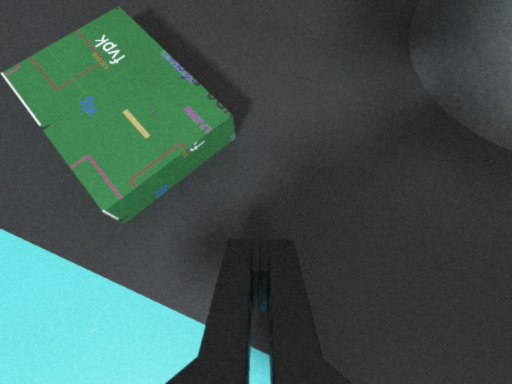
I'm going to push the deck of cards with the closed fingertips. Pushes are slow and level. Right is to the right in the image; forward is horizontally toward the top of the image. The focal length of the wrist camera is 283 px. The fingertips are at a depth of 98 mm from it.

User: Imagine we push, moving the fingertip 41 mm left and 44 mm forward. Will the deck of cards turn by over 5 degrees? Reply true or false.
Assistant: false

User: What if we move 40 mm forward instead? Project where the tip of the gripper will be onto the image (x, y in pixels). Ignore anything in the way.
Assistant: (259, 156)

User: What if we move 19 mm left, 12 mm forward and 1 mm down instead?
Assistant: (208, 226)
